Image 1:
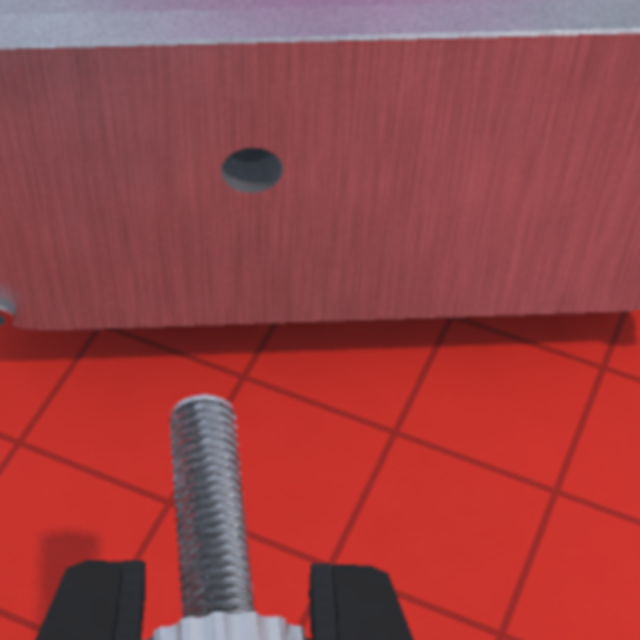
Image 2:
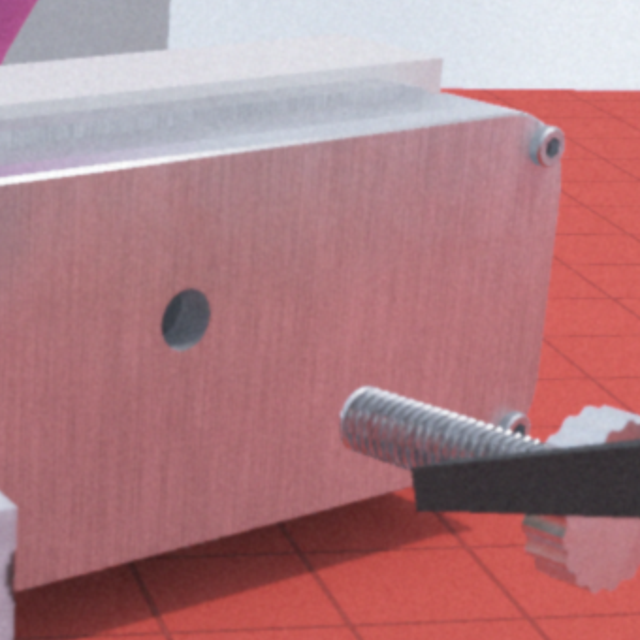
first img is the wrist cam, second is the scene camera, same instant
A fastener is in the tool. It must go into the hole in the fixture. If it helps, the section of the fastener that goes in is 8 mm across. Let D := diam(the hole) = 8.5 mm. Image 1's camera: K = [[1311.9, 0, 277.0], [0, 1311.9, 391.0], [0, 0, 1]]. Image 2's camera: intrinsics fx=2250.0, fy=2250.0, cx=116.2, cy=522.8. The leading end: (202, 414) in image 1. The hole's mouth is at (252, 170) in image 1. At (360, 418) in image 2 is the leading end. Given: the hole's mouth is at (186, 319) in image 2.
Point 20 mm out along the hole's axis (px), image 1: (258, 280)
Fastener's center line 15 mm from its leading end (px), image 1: (210, 520)
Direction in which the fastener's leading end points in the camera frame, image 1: [-0.10, -0.78, 0.62]
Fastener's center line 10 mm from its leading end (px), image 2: (425, 440)
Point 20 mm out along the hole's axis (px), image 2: (288, 360)
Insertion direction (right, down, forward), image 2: [-0.62, -0.32, 0.72]
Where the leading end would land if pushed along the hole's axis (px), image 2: (141, 329)
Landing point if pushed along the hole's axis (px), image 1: (197, 172)
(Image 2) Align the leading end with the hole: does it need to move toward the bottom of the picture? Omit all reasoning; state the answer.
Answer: No
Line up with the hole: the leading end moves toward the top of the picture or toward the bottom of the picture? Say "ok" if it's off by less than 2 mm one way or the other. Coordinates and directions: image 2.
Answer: Up
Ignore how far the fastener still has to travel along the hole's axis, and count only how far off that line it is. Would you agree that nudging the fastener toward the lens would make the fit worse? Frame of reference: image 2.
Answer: Yes
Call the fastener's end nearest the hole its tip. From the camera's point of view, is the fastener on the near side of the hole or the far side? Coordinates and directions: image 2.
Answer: The near side.
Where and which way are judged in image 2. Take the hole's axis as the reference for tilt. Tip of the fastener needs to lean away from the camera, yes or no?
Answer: Yes
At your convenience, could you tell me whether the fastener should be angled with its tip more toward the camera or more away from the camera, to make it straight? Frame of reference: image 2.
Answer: Away
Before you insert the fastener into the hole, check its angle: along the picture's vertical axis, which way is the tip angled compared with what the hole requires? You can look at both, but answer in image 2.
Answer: Down
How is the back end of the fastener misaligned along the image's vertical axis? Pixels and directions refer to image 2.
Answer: Tilted up
